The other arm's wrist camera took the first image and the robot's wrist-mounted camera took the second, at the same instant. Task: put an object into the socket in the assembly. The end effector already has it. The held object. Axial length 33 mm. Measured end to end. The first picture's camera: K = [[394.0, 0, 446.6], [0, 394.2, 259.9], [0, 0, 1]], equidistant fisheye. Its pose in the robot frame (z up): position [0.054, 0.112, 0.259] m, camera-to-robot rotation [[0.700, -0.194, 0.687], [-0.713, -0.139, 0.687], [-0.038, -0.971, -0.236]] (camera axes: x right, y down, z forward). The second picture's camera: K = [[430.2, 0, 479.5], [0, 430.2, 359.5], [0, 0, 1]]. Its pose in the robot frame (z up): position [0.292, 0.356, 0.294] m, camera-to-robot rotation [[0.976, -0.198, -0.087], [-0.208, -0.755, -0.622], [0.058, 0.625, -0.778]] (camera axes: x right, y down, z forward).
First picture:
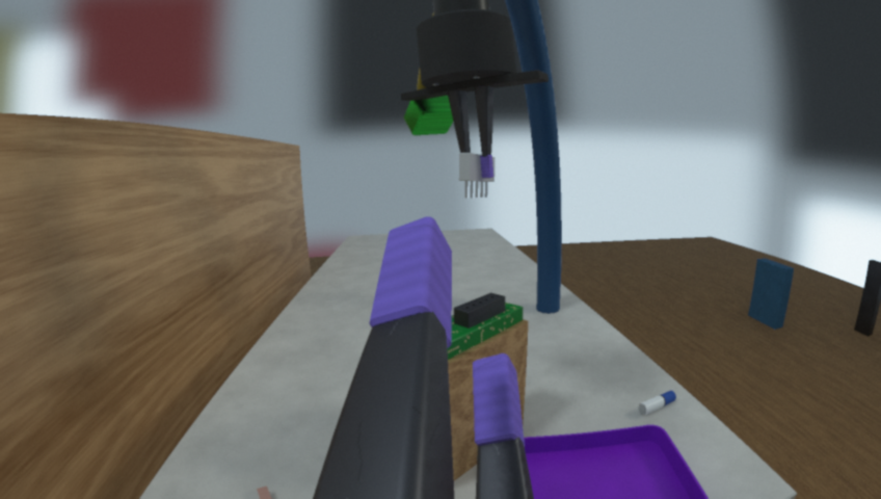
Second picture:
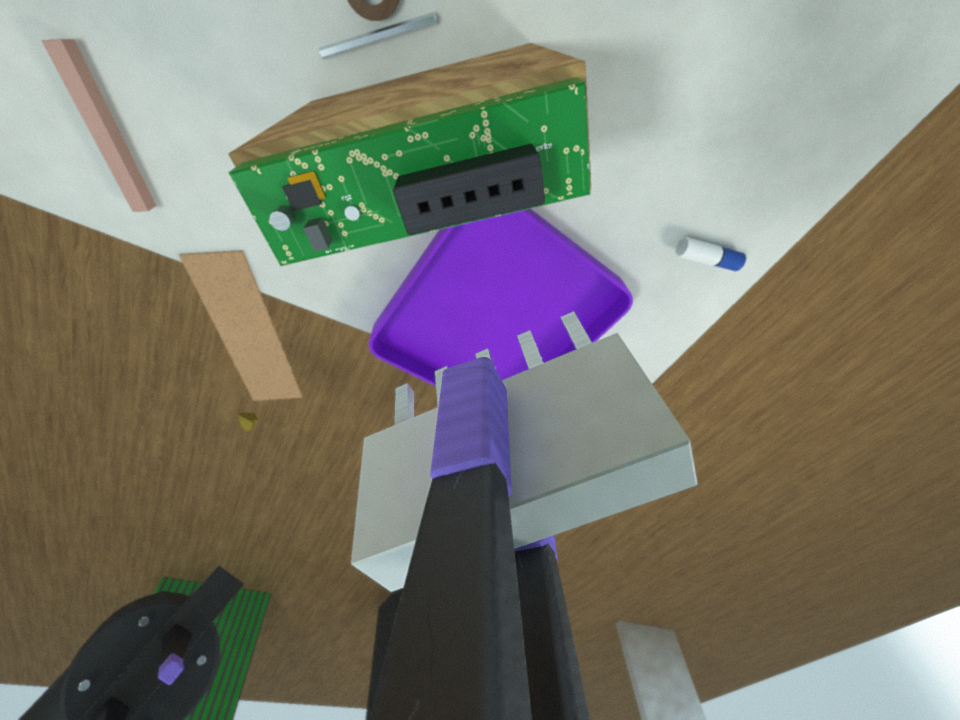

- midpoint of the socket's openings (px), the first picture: (480, 301)
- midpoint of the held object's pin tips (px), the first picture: (477, 197)
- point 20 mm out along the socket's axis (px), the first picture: (479, 278)
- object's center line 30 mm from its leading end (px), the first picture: (478, 159)
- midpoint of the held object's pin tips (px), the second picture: (484, 355)
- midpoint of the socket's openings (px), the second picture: (470, 196)
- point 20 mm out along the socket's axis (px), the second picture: (473, 219)
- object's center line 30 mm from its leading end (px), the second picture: (518, 503)
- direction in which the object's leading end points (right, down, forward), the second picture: [-0.13, -0.61, 0.78]
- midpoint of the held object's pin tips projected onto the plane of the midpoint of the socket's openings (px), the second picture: (467, 197)
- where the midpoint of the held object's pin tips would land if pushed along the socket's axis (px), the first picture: (479, 302)
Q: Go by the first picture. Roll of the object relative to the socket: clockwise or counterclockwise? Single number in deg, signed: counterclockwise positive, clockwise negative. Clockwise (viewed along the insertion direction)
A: 11
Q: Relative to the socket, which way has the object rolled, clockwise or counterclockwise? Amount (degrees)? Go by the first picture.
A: counterclockwise, 11°
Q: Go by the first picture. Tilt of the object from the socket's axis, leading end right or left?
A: left
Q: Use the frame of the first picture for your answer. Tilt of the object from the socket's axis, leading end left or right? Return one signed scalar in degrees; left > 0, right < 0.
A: 3
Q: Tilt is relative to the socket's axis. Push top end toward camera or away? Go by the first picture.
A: toward
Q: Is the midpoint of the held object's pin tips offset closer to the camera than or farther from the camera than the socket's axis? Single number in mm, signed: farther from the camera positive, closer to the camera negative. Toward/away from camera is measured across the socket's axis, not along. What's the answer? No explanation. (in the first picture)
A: -0.8
